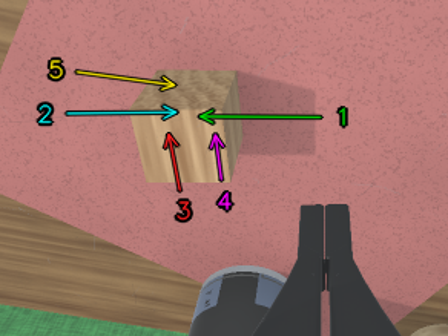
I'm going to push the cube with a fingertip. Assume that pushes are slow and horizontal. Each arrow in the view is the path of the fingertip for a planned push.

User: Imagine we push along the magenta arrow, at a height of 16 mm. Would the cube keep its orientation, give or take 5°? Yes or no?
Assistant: No
